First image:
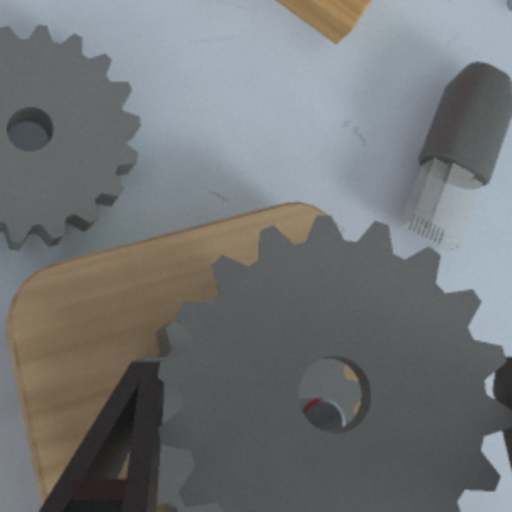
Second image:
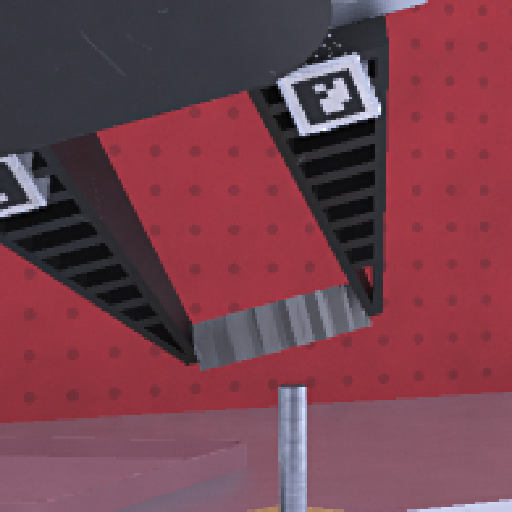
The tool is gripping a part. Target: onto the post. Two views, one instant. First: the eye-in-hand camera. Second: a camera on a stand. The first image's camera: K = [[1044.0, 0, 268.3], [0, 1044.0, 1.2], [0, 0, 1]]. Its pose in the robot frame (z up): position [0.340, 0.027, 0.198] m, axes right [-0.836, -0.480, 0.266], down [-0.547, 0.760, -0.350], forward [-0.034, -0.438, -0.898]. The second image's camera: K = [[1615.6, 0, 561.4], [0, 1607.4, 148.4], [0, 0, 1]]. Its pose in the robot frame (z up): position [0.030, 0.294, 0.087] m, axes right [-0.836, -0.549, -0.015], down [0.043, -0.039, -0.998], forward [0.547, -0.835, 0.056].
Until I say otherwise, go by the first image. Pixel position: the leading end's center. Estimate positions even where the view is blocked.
(327, 393)
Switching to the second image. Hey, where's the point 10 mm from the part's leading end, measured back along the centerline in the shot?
(276, 307)
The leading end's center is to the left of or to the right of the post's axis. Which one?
left
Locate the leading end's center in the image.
(286, 347)
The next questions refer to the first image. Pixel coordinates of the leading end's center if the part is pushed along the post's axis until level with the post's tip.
(307, 394)
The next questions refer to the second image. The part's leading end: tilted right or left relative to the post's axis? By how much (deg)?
right, 13.9 degrees
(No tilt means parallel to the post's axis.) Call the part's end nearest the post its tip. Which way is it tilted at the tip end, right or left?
right
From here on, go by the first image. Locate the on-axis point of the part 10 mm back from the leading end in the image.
(334, 394)
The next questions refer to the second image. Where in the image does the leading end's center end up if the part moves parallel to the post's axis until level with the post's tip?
(286, 382)
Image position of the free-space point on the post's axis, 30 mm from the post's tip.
(291, 258)
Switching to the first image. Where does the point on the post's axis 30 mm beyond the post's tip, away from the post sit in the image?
(410, 427)
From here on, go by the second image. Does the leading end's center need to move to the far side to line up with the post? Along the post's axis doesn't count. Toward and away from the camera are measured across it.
no
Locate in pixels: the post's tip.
(292, 383)
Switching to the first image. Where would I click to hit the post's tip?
(323, 423)
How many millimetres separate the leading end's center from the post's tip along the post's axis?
8.5 mm
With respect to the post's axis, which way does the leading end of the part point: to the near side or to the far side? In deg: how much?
far side, 14.1 degrees
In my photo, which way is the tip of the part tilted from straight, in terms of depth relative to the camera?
Away from the camera
